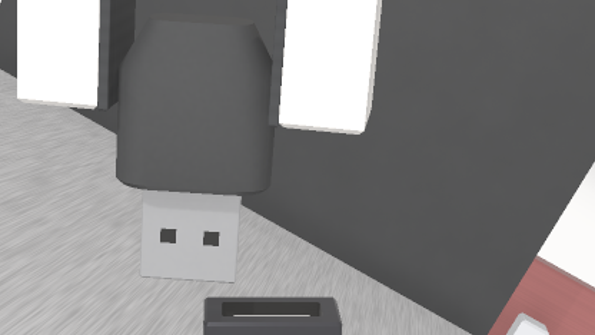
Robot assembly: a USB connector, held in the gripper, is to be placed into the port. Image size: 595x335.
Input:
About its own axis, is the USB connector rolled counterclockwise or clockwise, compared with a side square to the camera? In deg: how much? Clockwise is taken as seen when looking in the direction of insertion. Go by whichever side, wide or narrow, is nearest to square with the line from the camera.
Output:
Clockwise, 2.4 degrees
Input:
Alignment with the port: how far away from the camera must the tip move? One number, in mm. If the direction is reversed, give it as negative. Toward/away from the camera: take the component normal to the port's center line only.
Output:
0
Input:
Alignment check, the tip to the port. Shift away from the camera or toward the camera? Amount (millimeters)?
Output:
0 mm
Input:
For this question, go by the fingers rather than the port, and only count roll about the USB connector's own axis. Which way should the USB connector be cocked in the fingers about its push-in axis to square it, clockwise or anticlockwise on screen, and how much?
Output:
clockwise, 8.0°
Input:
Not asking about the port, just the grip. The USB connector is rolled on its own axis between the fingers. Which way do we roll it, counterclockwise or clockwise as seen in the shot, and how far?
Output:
Clockwise, 8.0°
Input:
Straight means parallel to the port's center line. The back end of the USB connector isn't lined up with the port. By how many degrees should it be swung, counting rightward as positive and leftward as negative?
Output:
-3.2°
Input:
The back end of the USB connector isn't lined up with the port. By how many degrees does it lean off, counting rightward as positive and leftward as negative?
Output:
+3.2°
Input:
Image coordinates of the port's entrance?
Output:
[271, 309]
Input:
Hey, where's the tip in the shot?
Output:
[188, 274]
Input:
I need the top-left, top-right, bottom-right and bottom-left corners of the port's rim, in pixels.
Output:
[221, 301], [319, 301], [323, 316], [221, 316]
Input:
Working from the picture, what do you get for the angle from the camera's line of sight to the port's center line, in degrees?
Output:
68.9 degrees
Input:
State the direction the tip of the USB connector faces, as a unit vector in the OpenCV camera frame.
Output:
[-0.06, 0.94, 0.35]
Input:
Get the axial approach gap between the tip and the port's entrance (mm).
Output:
4 mm
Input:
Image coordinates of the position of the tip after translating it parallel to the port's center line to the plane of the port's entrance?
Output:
[188, 308]
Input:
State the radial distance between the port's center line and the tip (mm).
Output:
10 mm
